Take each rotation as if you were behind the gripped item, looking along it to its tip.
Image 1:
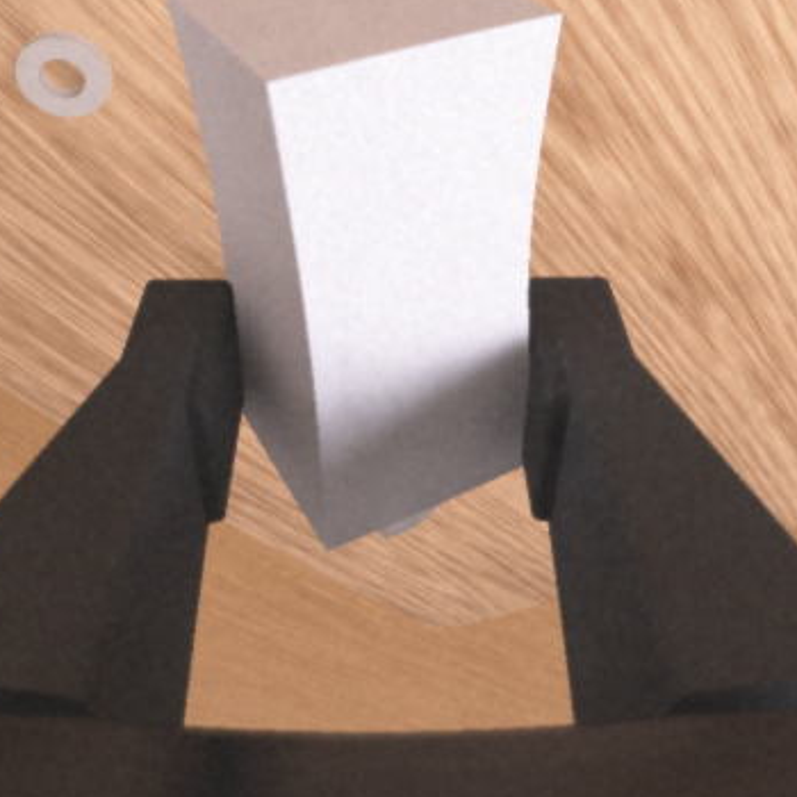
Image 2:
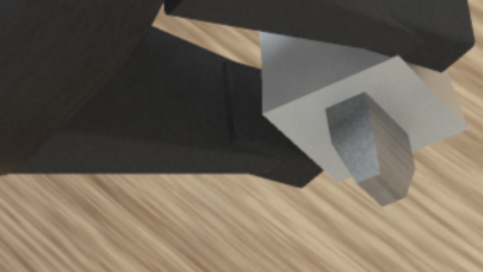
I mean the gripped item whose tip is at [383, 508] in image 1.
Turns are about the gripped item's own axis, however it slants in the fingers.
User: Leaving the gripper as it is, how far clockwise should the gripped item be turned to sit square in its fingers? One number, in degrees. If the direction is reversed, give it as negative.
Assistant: 27

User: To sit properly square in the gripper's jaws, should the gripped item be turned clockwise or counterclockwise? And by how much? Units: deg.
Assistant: clockwise, 27 deg
